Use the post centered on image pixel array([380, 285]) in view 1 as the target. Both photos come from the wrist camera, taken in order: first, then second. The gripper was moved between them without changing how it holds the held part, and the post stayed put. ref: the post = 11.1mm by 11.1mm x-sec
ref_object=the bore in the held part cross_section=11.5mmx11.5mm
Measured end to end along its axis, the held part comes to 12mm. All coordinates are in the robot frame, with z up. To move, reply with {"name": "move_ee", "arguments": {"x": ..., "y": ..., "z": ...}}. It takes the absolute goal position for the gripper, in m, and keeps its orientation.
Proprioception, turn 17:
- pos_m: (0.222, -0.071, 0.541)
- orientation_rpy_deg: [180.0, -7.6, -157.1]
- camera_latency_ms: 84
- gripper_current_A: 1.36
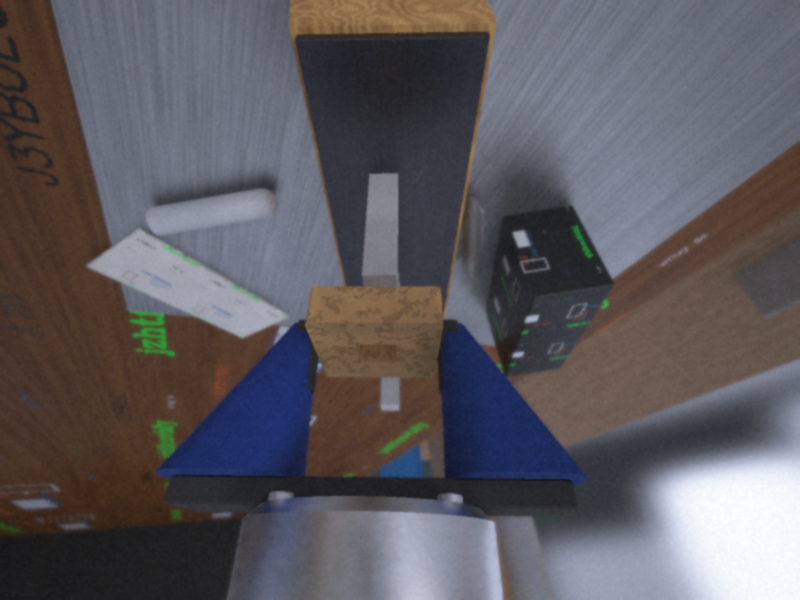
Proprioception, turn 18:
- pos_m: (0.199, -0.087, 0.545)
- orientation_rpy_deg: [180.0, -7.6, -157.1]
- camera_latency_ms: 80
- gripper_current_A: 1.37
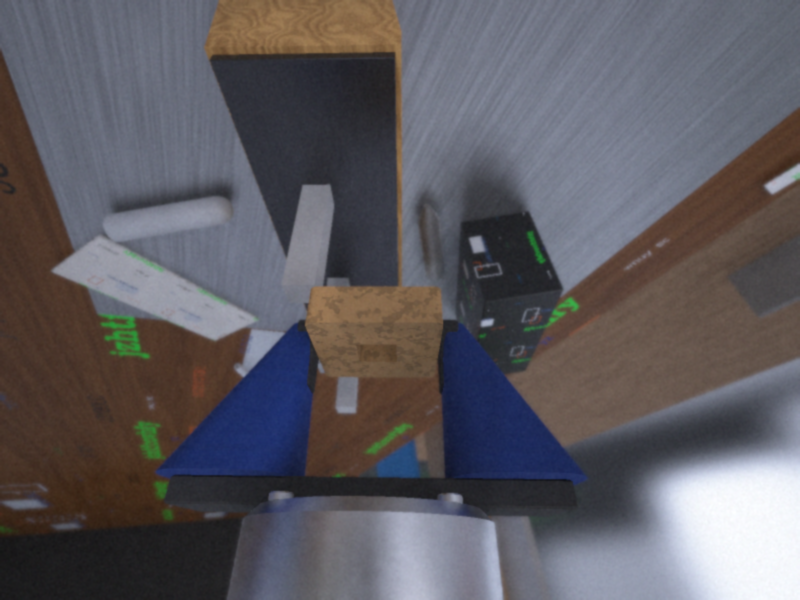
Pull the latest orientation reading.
[180.0, -7.6, -157.1]

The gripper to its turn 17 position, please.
{"name": "move_ee", "arguments": {"x": 0.222, "y": -0.071, "z": 0.541}}

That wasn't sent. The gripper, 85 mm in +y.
{"name": "move_ee", "arguments": {"x": 0.199, "y": -0.002, "z": 0.545}}
